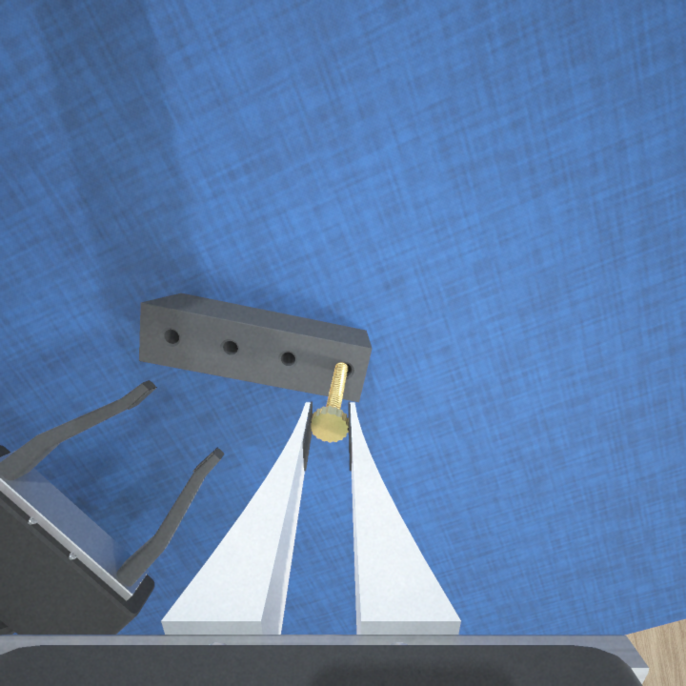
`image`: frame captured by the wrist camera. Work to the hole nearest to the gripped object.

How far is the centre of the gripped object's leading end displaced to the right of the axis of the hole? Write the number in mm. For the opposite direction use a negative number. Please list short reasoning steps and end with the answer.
Tip at (341, 367), hole at (344, 370)
Gap along the axis ≈ 1.0 mm
Pushed straight in, it lands at (341, 366)
Its miss has a component of 3.0 px to the left
Scale that way ≈ 1.55 px/mm
Offset = 3.0 / 1.55 = 1.9 mm
So: -1.9
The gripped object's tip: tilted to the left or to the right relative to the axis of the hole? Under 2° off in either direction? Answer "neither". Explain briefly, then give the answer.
Tip at (341, 367)
50 mm back along its center line: (330, 421)
If it were straight, that would be at (341, 402)
The difference has a component of 11.1 px to the left
At about 2.02 px/mm, that's 11.1 / 2.02 = 5.5 mm
Its tail end leans asin(5.5 / 50) = 6° that way, so its tip points to the right
So: right
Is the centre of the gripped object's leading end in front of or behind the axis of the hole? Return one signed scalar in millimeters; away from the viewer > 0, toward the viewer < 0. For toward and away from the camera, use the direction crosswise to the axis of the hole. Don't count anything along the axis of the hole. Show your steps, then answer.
Tip at (341, 367), hole at (344, 370)
Gap along the axis ≈ 1.0 mm
Pushed straight in, it lands at (341, 366)
Its miss has a component of 4.0 px toward the viewer
Scale that way ≈ 1.46 px/mm
Offset = 4.0 / 1.46 = 2.7 mm
So: -2.7
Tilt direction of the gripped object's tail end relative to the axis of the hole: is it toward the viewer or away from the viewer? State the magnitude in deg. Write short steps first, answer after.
If it were straight, the gripped object would be seen about 20° from end-on
It's seen about 34° from end-on
Its tail end leans 34 - 20 = 14° away from the viewer, so its tip points toward the viewer
So: 14° away
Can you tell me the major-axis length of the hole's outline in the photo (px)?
15
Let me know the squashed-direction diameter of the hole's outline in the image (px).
14
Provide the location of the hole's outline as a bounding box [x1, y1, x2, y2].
[337, 363, 351, 377]
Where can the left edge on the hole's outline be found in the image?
(337, 370)
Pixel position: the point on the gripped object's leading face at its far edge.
(341, 372)
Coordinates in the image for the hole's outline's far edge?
(344, 377)
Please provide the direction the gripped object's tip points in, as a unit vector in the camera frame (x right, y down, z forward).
[0.11, -0.48, 0.87]
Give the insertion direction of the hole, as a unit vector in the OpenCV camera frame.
[0.00, -0.27, 0.96]
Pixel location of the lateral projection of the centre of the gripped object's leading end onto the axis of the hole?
(344, 371)
